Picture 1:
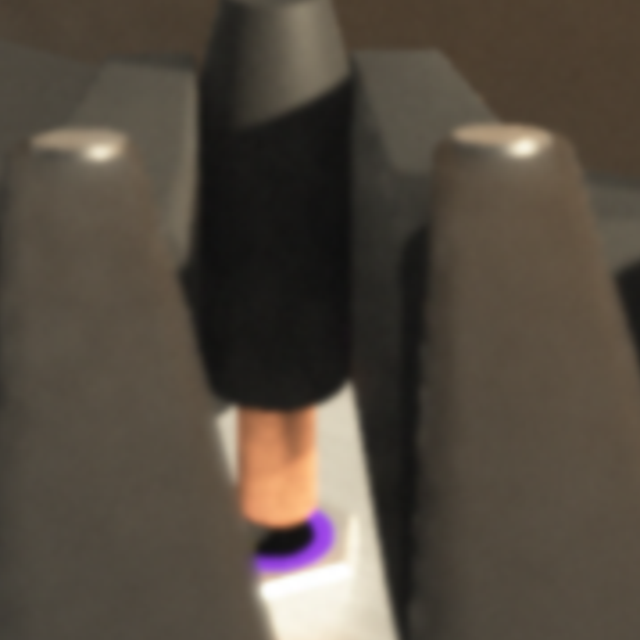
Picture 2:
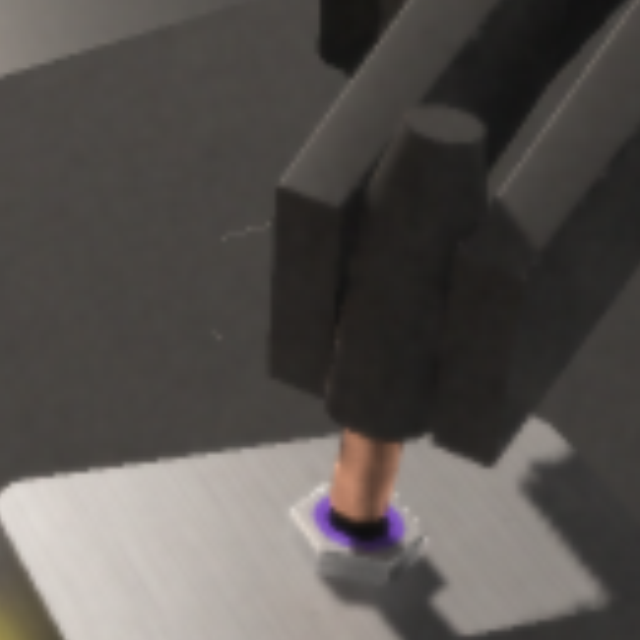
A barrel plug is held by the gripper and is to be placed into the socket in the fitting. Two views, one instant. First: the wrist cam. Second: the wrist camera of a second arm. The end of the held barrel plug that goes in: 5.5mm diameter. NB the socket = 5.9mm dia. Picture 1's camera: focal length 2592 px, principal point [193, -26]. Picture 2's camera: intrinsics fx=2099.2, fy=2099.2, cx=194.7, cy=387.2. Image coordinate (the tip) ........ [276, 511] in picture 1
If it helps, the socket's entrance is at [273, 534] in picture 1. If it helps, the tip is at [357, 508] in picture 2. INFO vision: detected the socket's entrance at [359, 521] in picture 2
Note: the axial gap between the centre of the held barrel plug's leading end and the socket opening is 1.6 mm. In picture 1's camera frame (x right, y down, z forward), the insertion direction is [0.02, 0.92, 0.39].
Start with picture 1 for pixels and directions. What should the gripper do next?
It's lined up and straight, so slide it straight in.

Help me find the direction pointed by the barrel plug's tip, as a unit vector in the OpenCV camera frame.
[0.02, 0.92, 0.39]

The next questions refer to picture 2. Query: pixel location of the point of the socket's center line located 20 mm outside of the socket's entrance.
[401, 337]

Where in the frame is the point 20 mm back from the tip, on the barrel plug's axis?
[399, 322]

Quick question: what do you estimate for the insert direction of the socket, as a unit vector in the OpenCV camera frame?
[-0.14, 0.82, 0.55]

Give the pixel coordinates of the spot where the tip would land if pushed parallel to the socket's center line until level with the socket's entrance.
[354, 522]

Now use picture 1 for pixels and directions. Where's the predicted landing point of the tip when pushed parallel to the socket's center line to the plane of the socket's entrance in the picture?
[277, 530]
